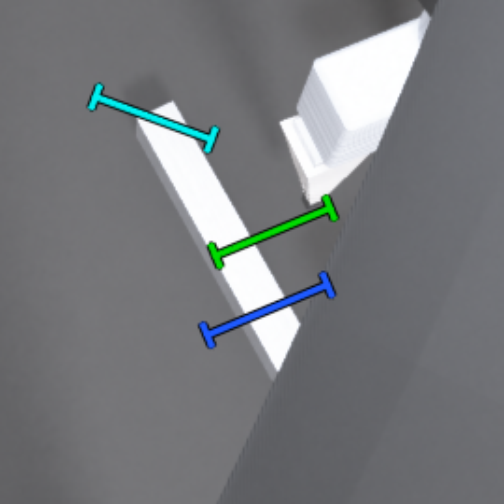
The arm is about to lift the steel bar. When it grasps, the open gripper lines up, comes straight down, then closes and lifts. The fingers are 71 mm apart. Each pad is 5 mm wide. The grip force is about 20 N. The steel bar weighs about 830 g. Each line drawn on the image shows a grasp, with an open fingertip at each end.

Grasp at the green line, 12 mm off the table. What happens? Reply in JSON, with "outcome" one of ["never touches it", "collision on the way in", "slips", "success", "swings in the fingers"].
{"outcome": "collision on the way in"}
